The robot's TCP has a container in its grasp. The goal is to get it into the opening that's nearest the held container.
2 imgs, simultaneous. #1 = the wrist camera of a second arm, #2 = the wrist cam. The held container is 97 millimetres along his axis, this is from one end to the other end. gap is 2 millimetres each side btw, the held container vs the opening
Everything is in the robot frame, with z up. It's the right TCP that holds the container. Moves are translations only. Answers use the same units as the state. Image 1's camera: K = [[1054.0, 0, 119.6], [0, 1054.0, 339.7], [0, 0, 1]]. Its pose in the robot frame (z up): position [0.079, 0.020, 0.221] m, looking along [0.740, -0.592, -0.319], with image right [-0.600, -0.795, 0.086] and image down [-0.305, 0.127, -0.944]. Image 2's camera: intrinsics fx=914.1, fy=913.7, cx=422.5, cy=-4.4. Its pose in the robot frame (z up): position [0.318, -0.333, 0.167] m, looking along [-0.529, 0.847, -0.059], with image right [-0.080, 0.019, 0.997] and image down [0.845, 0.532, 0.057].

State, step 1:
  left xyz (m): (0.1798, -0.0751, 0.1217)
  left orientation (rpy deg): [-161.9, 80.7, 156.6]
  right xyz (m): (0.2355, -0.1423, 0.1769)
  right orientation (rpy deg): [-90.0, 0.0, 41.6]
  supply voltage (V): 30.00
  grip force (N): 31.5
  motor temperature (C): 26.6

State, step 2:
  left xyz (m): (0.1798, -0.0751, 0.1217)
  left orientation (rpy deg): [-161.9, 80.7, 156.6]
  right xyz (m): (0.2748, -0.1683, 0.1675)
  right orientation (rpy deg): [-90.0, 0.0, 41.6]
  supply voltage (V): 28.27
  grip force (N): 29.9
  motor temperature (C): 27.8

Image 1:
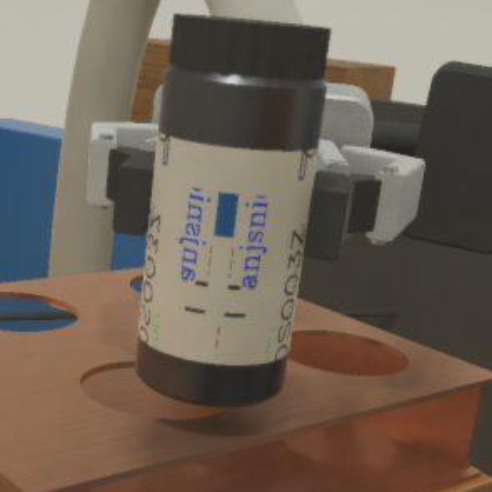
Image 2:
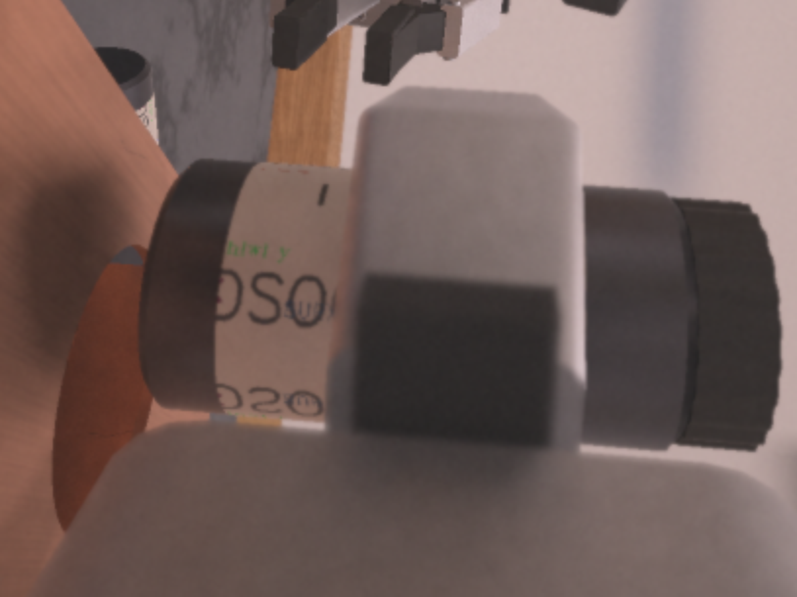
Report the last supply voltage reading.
28.27 V
